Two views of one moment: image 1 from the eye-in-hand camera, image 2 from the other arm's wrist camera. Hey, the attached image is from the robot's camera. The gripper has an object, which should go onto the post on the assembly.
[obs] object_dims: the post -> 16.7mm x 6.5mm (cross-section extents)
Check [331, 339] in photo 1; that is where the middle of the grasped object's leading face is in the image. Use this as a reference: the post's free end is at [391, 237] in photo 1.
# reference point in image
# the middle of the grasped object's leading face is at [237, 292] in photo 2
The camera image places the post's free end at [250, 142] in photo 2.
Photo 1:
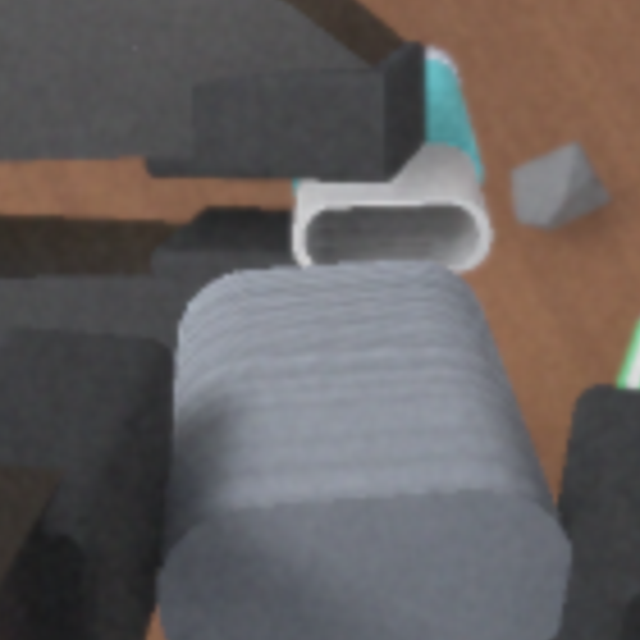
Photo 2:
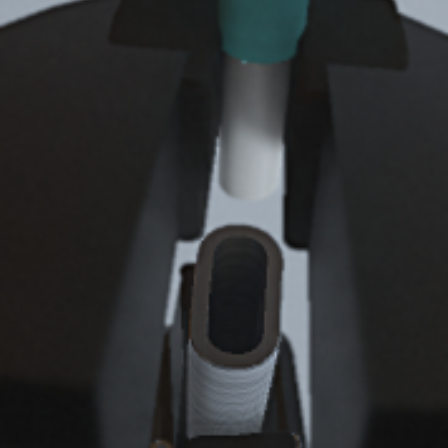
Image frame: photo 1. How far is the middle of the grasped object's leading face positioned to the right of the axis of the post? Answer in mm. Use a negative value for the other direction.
-4.7

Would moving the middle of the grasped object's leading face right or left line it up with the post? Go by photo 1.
Right

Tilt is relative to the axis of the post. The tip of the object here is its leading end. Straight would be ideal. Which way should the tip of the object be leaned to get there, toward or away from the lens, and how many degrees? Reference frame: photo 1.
Away from the lens, 2°

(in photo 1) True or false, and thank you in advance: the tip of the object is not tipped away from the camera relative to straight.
True

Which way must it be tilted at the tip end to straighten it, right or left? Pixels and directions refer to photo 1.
right

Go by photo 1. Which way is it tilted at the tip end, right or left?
left

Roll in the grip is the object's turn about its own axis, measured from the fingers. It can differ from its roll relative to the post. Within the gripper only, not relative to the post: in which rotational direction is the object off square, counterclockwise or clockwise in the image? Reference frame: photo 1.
Counterclockwise

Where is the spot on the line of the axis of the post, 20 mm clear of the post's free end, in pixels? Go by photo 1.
[397, 321]

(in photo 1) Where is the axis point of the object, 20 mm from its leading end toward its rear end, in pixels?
[349, 469]

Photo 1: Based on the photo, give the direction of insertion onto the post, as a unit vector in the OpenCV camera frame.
[-0.11, -0.51, 0.85]

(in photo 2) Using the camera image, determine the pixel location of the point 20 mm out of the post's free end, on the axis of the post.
[242, 250]

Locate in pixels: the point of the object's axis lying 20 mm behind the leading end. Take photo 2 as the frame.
[229, 360]

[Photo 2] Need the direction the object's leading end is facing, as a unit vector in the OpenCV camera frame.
[0.17, -0.67, -0.72]

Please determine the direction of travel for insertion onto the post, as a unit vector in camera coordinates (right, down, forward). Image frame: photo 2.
[0.14, -0.72, -0.68]

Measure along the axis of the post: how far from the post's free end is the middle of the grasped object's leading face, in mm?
22.7 mm

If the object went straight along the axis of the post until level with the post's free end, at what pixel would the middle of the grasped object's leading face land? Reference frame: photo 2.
[246, 174]

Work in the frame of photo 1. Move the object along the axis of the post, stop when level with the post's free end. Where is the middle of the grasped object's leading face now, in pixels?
[335, 242]

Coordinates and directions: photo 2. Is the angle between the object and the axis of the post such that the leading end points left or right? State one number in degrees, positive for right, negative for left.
+2
